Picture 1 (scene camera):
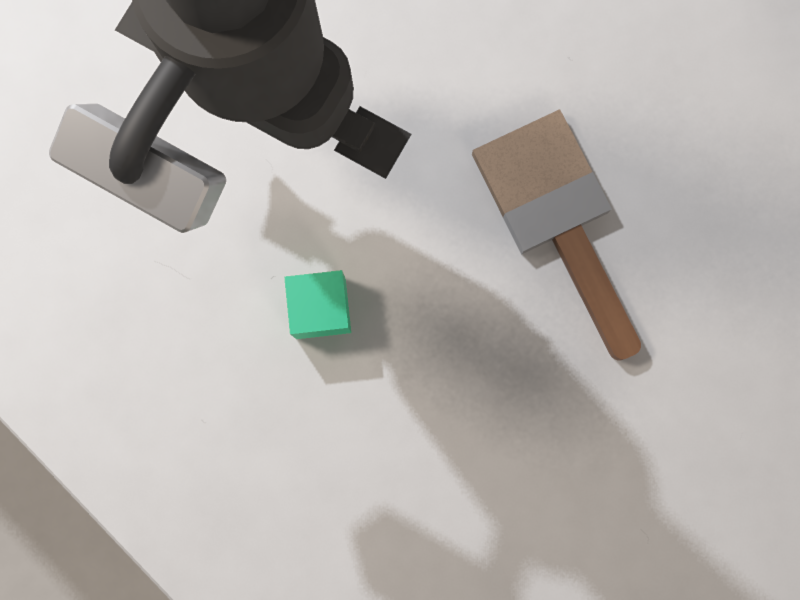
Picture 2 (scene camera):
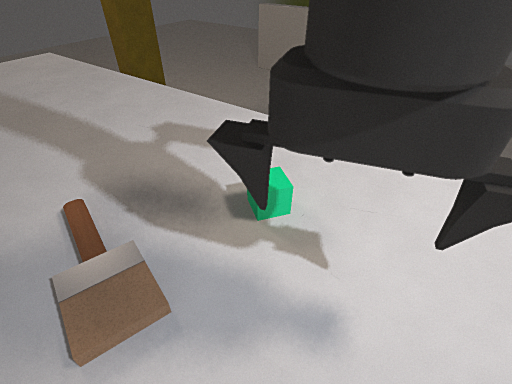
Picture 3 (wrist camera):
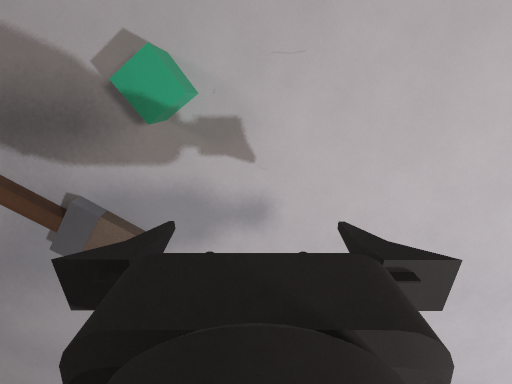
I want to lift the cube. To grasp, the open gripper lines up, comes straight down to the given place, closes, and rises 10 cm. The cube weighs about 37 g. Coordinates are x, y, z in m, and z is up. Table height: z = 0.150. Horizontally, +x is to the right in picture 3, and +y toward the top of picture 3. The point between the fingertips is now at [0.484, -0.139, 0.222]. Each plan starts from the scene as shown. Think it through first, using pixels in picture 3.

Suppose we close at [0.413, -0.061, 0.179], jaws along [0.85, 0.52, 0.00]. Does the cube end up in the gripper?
Open fingertips: [95, 131] and [212, 44]
Their height above the table: 0.029 m
Way in: clear.
The fingers overlap it by 0.005 m from their tips.
Width at the pads: 0.034 m
Once gripped, the pads press on it head-on.
Weight: about 37 g
Center of mass: [158, 87], 0.002 m horizontally from the middle of where it's gripped
The pads can hold that.
Answer: Yes.

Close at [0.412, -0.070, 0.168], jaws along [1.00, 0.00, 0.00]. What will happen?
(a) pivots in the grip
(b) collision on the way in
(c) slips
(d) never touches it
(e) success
Open fingertips: [88, 104] and [227, 104]
Their height above the table: 0.018 m
Way in: clear.
The fingers overlap it by 0.017 m from their tips.
They meet a corner or a slope.
That's too steep for friction to hold.
Answer: c

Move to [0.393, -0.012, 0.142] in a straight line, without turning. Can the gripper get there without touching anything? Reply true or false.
Path of the gripper's tip: [256, 224] to [133, 20]
Height above the table: 0.072 m to -0.008 m
After 0.158 m, a finger hits the table at [216, 40].
Answer: false

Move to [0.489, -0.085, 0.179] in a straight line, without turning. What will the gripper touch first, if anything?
Path of the gripper's tip: [256, 224] to [264, 126]
Height above the table: 0.072 m to 0.029 m
Nothing is in the way.
Answer: Nothing

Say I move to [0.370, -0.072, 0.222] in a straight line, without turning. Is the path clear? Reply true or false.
Path of the gripper's tip: [256, 224] to [35, 110]
Height above the table: 0.072 m to 0.072 m
Nothing is in the way.
Answer: true

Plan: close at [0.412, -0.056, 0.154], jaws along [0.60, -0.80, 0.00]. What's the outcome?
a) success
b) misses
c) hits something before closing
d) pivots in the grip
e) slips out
Open fingertips: [109, 20] and [206, 138]
Their height above the table: 0.004 m
Way in: clear.
The fingers overlap it by 0.030 m from their tips.
Width at the pads: 0.034 m
Once gripped, the pads press on it head-on.
Weight: about 37 g
Center of mass: [158, 87], 0.001 m horizontally from the middle of where it's gripped
The pads can hold that.
Answer: a

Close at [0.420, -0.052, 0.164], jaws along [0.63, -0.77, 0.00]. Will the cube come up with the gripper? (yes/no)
Open fingertips: [108, 10] and [215, 134]
Their height above the table: 0.014 m
Way in: clear.
The fingers overlap it by 0.020 m from their tips.
Width at the pads: 0.034 m
Once gripped, the pads press on it head-on.
Weight: about 37 g
Center of mass: [158, 87], 0.008 m horizontally from the middle of where it's gripped
The pads can hold that.
Answer: yes

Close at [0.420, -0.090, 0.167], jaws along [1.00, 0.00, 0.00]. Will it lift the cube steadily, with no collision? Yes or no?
Open fingertips: [105, 131] and [238, 131]
Their height above the table: 0.017 m
Way in: clear.
Between the pads: nothing. They close 0.004 m to the side of it.
Answer: No
